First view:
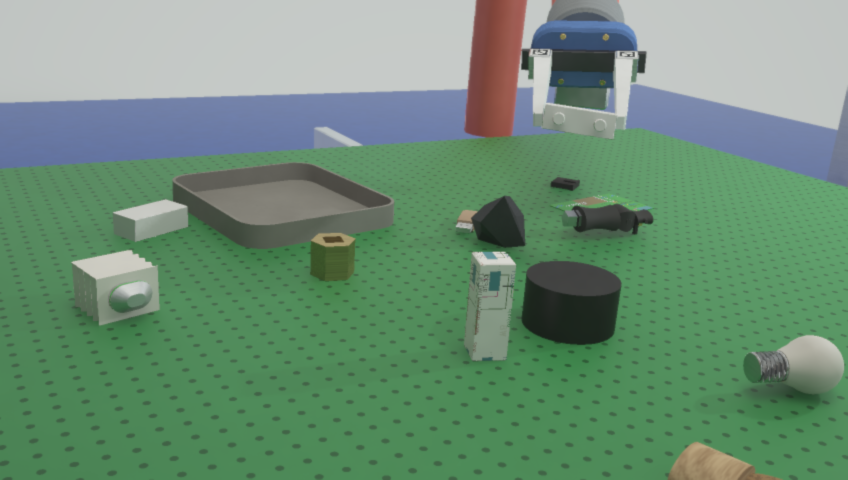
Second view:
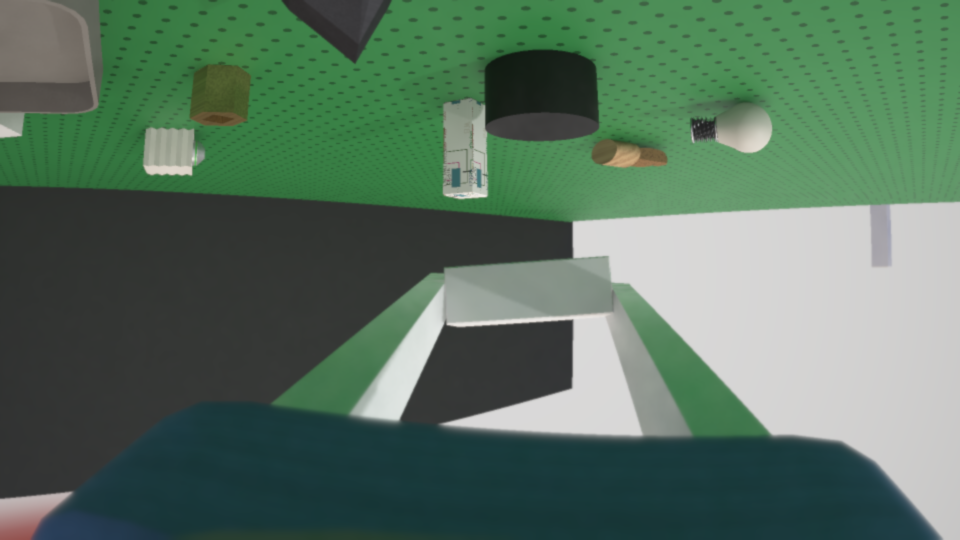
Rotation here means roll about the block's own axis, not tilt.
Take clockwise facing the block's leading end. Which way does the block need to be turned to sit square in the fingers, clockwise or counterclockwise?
Counterclockwise

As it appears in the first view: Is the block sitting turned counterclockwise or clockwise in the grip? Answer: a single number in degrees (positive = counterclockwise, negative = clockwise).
-7

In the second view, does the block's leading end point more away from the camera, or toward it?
Away
